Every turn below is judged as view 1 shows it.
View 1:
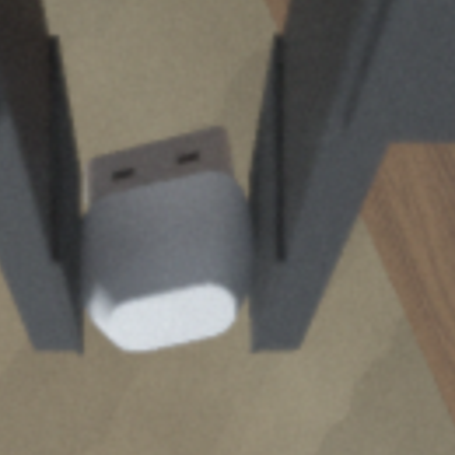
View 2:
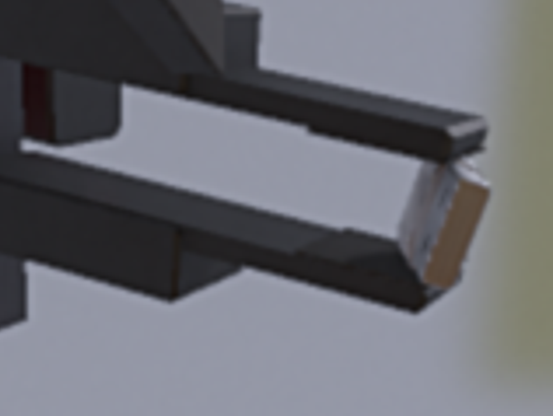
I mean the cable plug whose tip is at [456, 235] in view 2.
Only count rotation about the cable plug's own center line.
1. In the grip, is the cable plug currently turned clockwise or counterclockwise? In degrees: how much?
13° counterclockwise
